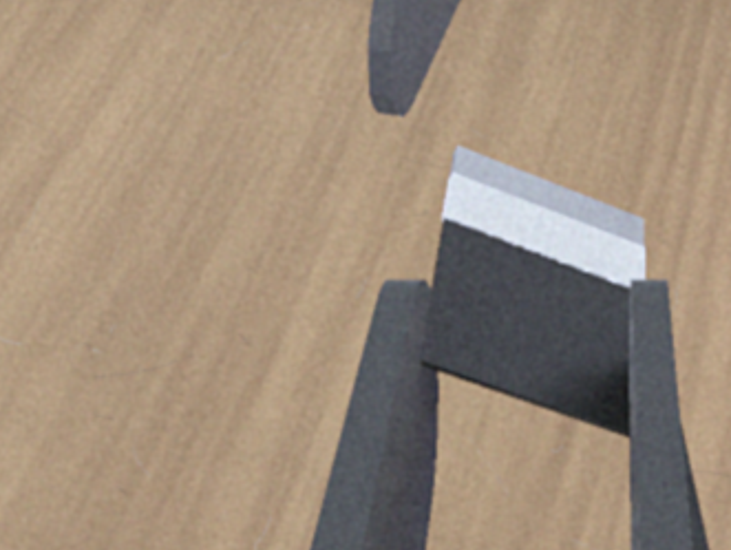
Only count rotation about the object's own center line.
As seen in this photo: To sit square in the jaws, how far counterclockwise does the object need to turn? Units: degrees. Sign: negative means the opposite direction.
26
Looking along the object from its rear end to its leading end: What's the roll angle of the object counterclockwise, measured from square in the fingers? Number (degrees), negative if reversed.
-26
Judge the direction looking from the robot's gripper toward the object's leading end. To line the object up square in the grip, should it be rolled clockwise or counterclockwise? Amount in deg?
Counterclockwise, 26 degrees
